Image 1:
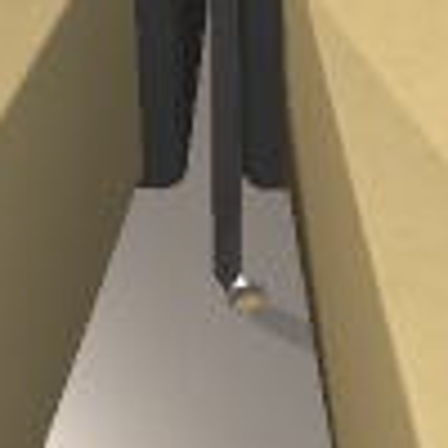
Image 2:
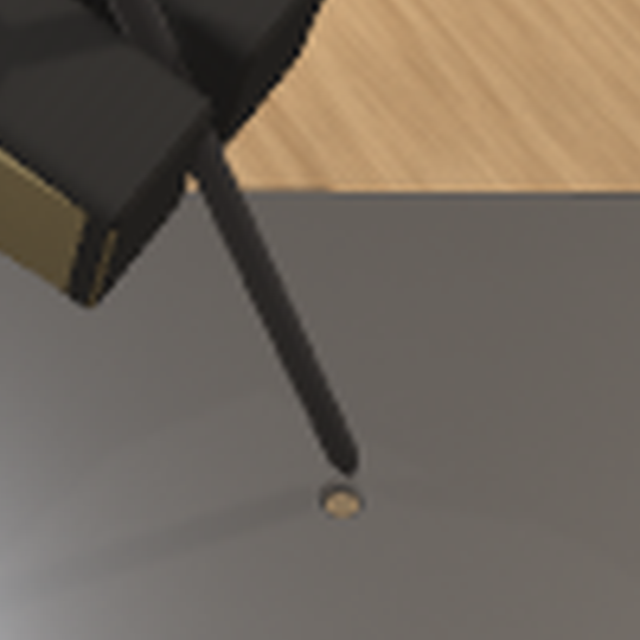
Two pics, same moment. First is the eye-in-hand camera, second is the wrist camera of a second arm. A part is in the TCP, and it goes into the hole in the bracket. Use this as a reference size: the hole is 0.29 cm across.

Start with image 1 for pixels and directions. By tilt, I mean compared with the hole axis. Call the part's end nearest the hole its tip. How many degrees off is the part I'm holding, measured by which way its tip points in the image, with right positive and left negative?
-8°
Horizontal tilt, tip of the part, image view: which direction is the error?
Left
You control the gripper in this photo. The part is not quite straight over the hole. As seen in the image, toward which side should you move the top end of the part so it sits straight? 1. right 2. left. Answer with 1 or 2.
2
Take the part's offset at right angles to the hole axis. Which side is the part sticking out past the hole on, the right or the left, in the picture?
left
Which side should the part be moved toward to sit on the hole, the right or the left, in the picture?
right
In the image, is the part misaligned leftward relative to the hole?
Yes
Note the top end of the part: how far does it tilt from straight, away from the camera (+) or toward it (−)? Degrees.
-9°
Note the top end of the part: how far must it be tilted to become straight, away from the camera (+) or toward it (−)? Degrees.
9°
